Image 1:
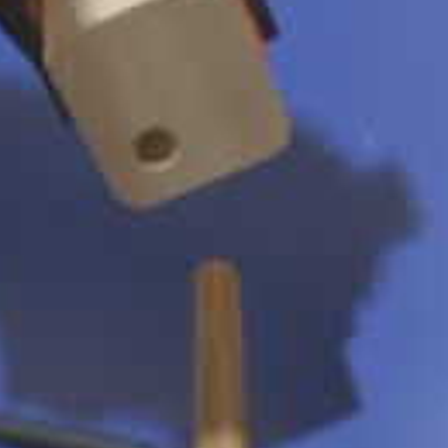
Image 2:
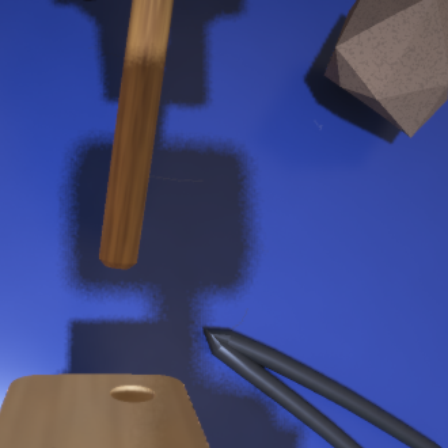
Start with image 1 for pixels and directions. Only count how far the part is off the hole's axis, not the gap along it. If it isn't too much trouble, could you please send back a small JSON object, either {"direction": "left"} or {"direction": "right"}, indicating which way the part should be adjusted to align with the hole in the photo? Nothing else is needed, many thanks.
{"direction": "left"}
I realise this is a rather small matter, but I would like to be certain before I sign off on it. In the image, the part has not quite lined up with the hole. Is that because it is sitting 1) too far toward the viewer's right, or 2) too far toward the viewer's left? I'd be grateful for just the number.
1
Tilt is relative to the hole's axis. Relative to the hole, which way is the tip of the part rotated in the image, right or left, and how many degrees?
Right, 6.7 degrees
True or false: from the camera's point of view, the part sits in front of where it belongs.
False
